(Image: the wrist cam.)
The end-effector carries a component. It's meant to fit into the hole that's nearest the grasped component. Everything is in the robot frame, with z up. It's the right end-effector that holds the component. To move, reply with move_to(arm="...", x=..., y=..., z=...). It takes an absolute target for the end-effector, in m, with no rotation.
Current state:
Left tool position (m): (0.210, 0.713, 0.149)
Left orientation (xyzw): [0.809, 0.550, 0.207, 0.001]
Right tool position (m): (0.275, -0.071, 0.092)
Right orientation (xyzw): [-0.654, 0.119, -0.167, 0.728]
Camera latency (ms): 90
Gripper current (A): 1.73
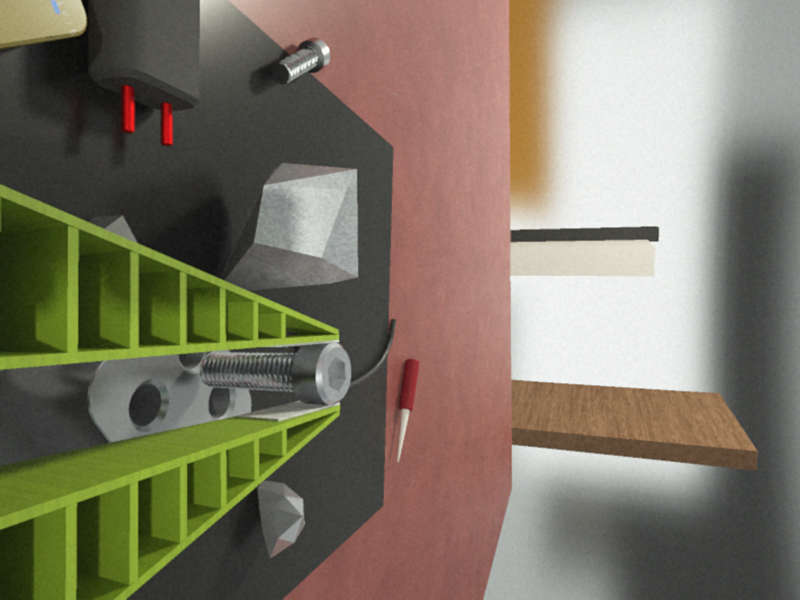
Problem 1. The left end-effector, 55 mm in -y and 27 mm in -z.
move_to(arm="left", x=0.210, y=0.658, z=0.122)

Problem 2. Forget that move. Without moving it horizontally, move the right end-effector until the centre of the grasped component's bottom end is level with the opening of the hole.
move_to(arm="right", x=0.275, y=-0.071, z=0.087)
